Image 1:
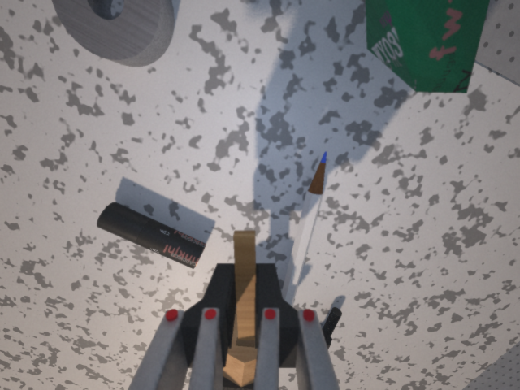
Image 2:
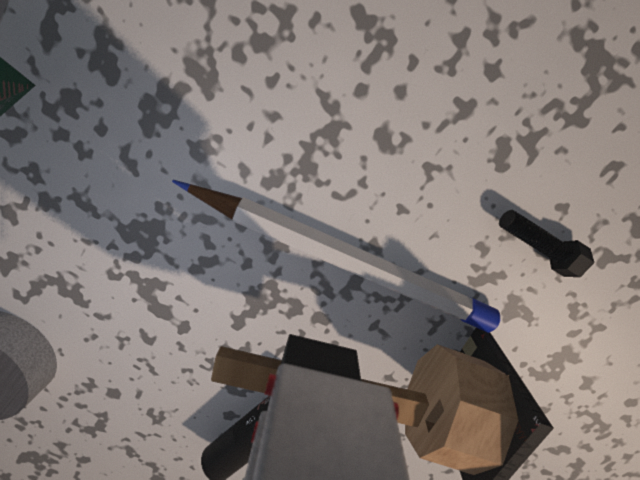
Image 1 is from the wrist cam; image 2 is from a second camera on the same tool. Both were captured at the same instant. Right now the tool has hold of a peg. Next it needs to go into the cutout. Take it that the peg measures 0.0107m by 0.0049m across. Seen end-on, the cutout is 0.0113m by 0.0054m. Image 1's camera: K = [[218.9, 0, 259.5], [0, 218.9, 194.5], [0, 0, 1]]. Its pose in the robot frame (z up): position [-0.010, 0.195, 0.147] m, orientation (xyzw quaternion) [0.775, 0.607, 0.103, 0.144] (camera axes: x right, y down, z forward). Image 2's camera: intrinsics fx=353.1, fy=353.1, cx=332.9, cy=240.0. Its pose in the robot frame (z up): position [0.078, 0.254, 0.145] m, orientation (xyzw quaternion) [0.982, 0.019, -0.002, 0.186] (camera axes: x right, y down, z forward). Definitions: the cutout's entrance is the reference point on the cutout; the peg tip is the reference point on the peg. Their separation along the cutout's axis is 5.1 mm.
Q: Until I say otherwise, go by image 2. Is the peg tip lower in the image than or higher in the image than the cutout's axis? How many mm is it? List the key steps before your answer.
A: Leading end at (422, 410), cutout at (434, 415)
Gap along the axis ≈ 5.1 mm
Pushed straight in, it lands at (435, 414)
Its miss has a component of 1.1 px up in the image
Scale that way ≈ 3.07 px/mm
Offset = 1.1 / 3.07 = 0.4 mm
Final answer: Higher, 0.4 mm
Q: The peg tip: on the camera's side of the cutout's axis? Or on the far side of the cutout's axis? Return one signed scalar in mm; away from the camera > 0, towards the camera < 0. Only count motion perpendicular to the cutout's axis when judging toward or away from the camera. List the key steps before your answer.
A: Image 2: leading end at (422, 410), cutout at (434, 415)
Image 1: leading end at (247, 336), cutout at (245, 342)
Let g be the gap along the axis, d the offset away from image 2's camera, and s the offset downward in image 2
s ≈ -0.4 mm
In image 2 it looks 4.1 mm out along the axis: 0.87 g + 0.5 d = 4.1
In image 1 it looks 0.8 mm across the axis (right is positive): -0.69 d - 0.73 s = 0.8
Solving: g = 5.1 mm, d = -0.7 mm
Final answer: -0.7
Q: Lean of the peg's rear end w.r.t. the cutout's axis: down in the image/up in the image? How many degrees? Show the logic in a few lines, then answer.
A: Leading end at (422, 410)
50 mm back along its center line: (283, 378)
If it were straight, that would be at (287, 366)
The difference has a component of 13.7 px down in the image
At about 3.23 px/mm, that's 13.7 / 3.23 = 4.2 mm
Its rear end leans asin(4.2 / 50) = 5° that way, so its leading end points up in the image
Final answer: Down, 5°
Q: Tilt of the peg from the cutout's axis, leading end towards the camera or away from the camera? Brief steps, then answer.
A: If it were straight, the peg would be seen about 62° from end-on
It's seen about 66° from end-on
Its rear end leans 66 - 62 = 4° away from the camera, so its leading end points towards the camera
Final answer: Towards
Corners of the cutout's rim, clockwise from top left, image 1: (237, 337), (254, 338), (254, 347), (236, 345)
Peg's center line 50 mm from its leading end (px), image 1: (245, 270)
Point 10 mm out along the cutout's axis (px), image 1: (247, 330)
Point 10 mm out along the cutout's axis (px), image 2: (408, 407)
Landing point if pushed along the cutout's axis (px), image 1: (246, 342)
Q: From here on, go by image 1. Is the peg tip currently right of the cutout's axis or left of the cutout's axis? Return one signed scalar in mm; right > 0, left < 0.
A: 0.8
